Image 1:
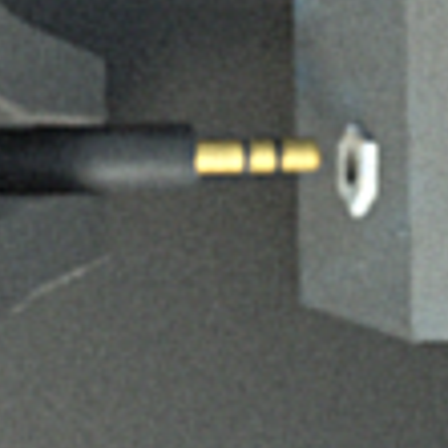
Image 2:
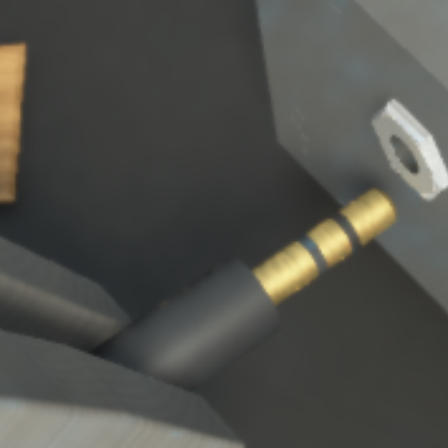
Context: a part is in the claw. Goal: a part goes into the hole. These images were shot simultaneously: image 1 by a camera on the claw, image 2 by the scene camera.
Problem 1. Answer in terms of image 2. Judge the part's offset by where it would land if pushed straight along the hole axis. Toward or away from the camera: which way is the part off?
Away from the camera
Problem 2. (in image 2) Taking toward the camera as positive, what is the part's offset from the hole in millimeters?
-6.9 mm
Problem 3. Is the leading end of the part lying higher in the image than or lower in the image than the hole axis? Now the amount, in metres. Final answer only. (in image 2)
lower, 0.0025 m
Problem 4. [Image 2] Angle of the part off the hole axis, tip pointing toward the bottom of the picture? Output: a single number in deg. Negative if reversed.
0
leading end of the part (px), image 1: x=317, y=153
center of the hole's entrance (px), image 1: x=350, y=167
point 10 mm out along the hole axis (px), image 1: x=257, y=170
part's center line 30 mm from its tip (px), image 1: x=38, y=160
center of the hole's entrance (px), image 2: x=405, y=154
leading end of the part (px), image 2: x=387, y=202
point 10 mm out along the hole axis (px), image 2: x=308, y=219
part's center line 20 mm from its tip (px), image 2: x=194, y=334
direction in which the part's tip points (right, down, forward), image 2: [0.74, -0.51, 0.44]
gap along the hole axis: 0.0012 m
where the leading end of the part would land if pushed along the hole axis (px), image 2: x=399, y=195
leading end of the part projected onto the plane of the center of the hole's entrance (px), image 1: x=327, y=153
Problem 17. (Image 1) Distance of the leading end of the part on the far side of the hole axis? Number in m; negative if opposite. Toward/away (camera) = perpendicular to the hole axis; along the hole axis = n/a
0.0072
